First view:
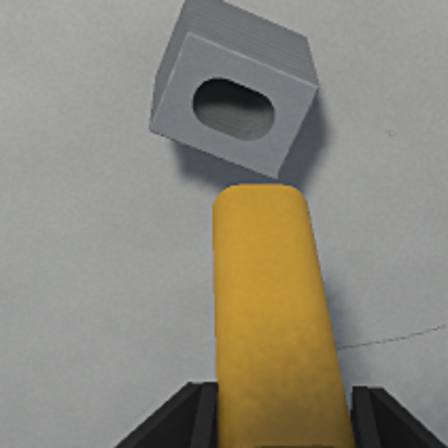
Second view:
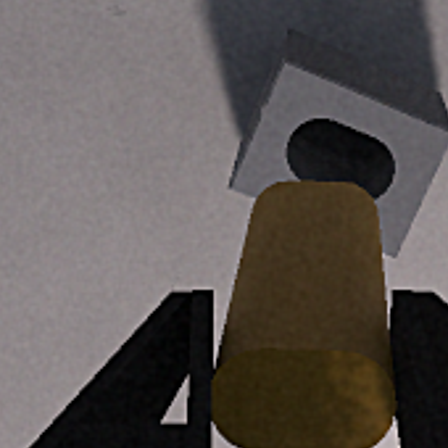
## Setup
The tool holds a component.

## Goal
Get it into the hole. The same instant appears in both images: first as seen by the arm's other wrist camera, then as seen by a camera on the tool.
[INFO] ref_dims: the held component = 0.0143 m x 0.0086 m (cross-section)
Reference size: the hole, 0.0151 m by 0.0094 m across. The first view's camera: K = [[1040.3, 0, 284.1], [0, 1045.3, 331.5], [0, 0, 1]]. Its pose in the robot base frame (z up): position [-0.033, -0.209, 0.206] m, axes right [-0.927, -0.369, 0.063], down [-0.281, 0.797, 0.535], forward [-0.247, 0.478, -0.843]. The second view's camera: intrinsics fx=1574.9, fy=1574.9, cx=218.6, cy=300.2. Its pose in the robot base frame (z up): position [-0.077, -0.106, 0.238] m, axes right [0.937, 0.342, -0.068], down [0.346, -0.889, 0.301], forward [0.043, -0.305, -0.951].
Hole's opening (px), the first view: x=233, y=109
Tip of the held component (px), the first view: x=260, y=211
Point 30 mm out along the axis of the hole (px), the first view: x=238, y=180
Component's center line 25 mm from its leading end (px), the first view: x=270, y=300
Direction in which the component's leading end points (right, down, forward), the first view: [-0.07, -0.55, 0.83]
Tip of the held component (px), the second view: x=314, y=219
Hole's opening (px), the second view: x=340, y=160
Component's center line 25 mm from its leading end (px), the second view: x=310, y=280
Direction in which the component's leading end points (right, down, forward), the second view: [0.07, -0.29, 0.96]
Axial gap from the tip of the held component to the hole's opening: 37 mm
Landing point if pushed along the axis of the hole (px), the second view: x=317, y=148
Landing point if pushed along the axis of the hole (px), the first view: x=251, y=118
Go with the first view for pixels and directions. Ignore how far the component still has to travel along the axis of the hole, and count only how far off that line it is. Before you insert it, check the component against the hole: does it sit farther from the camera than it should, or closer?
Farther
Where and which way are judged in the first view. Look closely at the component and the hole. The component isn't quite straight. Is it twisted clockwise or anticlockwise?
anticlockwise
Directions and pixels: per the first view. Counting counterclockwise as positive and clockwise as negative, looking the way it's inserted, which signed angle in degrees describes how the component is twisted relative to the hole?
22°
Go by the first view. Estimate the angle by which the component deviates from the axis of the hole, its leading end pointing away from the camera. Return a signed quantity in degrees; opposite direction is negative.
-1
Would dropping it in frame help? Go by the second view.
Yes
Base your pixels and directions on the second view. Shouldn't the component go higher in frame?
No
